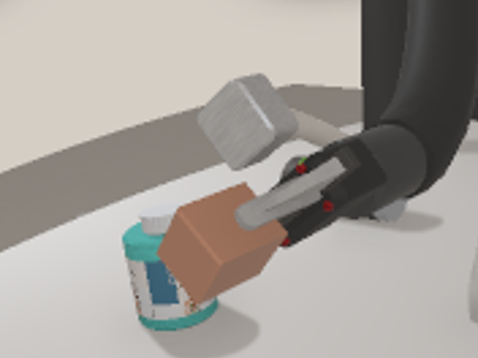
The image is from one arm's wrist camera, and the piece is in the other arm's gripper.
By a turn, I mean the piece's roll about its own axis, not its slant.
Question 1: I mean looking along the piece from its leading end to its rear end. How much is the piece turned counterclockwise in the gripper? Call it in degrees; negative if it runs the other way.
10
